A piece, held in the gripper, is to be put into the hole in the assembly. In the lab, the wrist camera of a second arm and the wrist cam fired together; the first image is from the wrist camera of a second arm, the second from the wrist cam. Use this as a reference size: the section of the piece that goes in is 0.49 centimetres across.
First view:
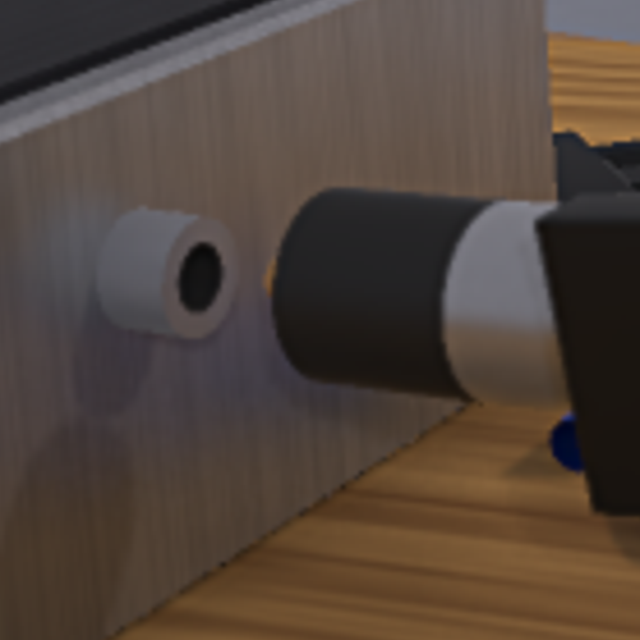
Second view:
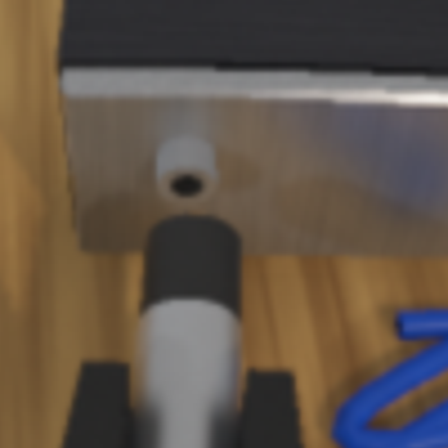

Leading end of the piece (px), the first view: (279, 279)
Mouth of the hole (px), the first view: (200, 278)
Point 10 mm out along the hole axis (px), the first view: (311, 294)
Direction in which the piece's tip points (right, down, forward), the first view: [-0.85, -0.03, 0.53]
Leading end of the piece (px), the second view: (195, 218)
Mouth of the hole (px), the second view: (186, 186)
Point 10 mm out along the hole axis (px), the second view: (186, 239)
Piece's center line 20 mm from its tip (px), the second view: (189, 330)
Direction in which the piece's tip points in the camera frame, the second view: [0.07, -0.80, 0.59]
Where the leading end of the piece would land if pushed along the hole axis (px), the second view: (194, 185)
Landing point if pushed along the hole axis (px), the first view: (210, 269)

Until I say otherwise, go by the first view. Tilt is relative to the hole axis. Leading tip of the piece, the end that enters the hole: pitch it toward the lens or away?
Toward the lens

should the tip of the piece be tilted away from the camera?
no

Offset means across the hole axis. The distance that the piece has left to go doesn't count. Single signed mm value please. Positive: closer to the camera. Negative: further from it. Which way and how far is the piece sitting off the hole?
-1.0

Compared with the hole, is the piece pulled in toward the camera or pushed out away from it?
Pushed out

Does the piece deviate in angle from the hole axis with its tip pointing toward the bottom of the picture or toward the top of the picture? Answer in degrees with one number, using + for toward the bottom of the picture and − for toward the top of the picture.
1.7

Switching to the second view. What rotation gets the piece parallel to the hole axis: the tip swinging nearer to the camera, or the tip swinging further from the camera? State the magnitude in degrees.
2.9° nearer

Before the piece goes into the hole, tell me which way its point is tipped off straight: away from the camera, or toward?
Away
